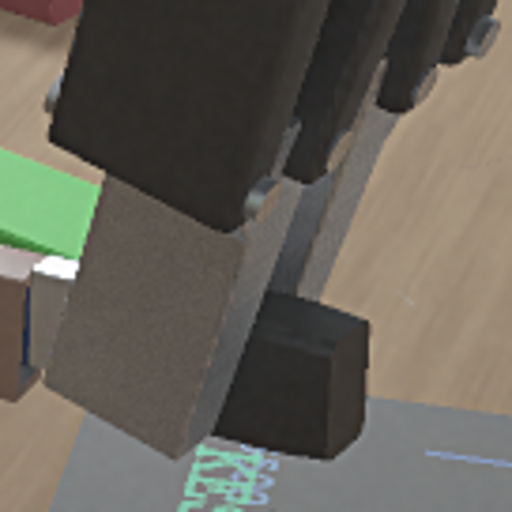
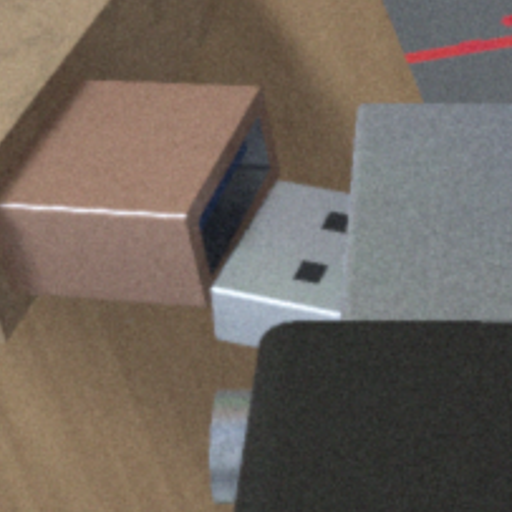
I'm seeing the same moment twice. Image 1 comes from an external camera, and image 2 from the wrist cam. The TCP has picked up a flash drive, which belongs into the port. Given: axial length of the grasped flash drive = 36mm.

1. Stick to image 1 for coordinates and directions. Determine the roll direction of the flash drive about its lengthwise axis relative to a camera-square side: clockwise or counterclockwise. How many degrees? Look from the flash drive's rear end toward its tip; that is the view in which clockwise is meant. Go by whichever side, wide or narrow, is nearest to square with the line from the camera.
counterclockwise, 29 deg
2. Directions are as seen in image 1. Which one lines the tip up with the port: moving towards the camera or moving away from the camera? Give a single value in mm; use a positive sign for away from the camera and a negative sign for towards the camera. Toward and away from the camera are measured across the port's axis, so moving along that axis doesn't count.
3.9
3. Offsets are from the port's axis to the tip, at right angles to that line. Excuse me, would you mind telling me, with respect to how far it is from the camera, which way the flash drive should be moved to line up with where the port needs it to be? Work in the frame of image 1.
Farther from the camera
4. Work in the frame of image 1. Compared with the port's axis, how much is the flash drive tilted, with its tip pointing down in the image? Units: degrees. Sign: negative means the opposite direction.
-1
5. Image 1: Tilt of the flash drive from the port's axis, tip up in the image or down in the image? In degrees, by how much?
up, 1 deg
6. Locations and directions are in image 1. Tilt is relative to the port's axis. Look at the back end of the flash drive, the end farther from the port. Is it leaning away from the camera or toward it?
Toward it
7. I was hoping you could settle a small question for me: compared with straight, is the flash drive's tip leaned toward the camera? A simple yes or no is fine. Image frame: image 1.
No
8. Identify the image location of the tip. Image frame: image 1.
[39, 311]
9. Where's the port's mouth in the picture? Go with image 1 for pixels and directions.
[31, 329]
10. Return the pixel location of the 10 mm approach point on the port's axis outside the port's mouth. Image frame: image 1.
[116, 350]
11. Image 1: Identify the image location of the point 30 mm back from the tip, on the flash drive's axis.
[290, 375]
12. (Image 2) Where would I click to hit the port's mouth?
[235, 193]
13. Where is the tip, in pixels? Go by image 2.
[246, 256]
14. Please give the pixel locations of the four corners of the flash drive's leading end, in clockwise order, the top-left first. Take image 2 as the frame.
[276, 177], [279, 228], [213, 340], [208, 288]
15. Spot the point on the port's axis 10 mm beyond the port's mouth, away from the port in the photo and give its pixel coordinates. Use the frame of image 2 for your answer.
[374, 201]
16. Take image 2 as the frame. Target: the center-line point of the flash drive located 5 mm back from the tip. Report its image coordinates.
[316, 270]
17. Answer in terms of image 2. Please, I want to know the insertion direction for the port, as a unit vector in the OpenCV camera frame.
[-0.96, -0.04, 0.26]
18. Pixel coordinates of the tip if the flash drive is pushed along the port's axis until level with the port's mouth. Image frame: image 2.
[223, 255]
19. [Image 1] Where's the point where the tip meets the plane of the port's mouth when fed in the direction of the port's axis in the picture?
[25, 307]
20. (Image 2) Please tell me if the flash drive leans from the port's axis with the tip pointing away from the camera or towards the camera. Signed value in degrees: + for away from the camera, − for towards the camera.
-2
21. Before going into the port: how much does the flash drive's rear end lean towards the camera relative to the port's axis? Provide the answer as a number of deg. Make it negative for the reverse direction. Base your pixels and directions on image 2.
-2
